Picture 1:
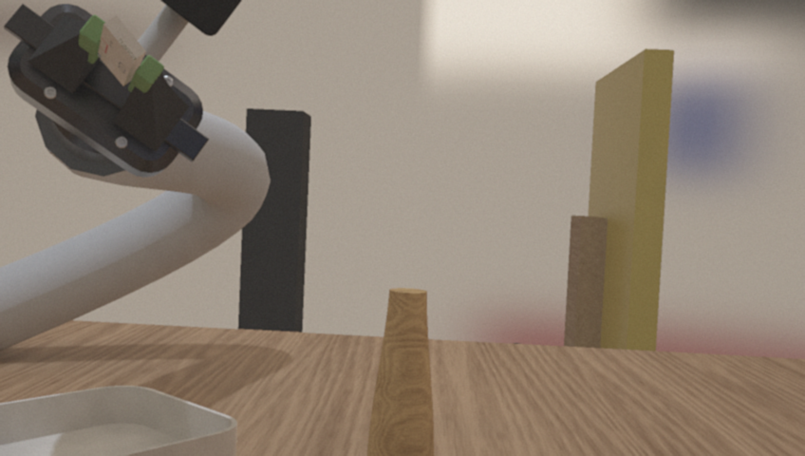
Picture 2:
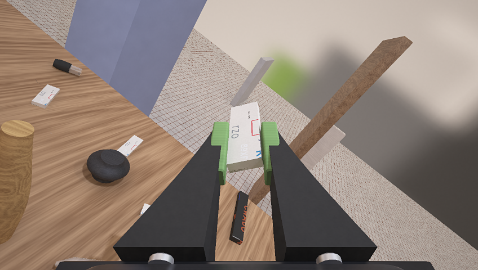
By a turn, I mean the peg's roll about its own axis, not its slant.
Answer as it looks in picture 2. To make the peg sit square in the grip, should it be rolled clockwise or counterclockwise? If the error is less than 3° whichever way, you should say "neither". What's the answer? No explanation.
clockwise
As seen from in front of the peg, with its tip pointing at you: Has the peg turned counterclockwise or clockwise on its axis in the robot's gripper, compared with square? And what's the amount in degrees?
clockwise, 15.3°
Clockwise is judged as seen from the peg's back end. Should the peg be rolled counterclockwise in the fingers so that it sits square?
no
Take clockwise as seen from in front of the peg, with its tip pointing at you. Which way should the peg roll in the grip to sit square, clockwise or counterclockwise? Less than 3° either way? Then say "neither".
counterclockwise
